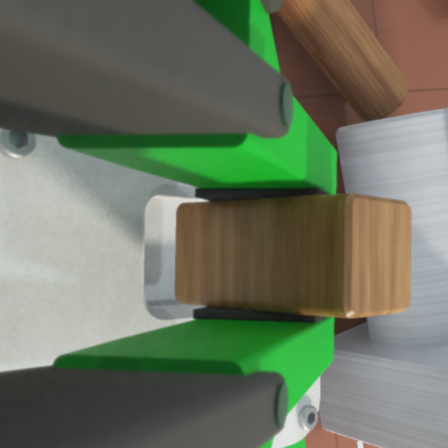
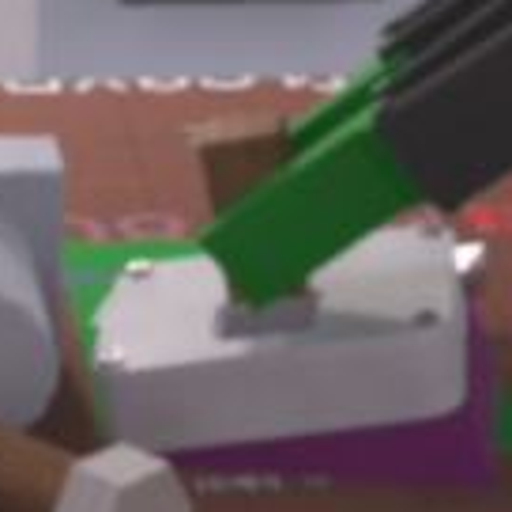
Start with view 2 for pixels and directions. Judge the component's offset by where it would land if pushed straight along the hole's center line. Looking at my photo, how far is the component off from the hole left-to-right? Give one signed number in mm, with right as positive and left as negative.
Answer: +1.7 mm
